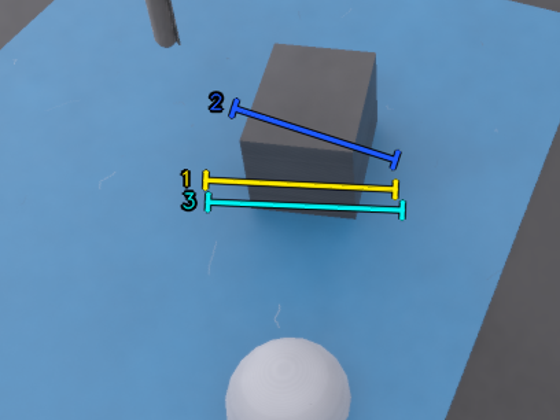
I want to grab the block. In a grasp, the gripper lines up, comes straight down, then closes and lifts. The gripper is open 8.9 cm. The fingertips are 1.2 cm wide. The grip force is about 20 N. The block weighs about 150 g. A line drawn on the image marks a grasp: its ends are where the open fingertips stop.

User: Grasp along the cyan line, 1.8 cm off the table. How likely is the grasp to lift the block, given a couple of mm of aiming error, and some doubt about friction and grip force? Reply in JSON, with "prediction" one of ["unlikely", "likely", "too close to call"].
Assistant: {"prediction": "unlikely"}
